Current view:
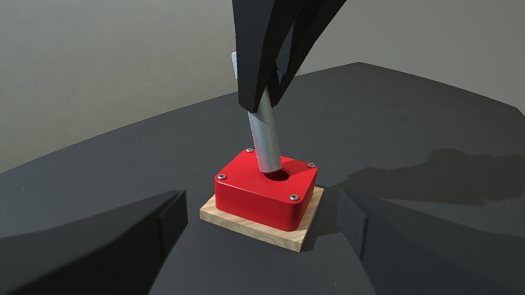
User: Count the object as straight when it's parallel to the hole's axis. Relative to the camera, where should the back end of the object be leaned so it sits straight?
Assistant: Toward the camera
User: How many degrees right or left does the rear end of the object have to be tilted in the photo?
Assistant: 16° right.
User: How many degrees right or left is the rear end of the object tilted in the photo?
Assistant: 16° left.
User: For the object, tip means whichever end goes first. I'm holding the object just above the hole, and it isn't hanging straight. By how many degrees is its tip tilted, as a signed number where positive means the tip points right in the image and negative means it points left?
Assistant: 16°
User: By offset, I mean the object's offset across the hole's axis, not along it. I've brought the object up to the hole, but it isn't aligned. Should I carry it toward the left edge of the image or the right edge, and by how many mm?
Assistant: The right edge, 5 mm
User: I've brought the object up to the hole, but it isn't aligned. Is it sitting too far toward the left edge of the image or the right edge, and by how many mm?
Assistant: The left edge, 5 mm
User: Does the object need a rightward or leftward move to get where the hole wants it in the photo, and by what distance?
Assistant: Rightward, 5 mm
